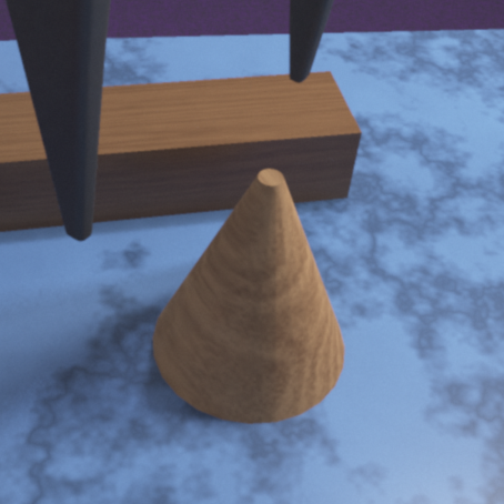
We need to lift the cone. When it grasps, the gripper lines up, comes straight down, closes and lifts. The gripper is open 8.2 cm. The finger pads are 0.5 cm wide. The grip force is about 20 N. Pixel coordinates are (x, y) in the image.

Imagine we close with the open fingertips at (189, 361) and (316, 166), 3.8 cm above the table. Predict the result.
It's held firmly, and lifts cleanly.
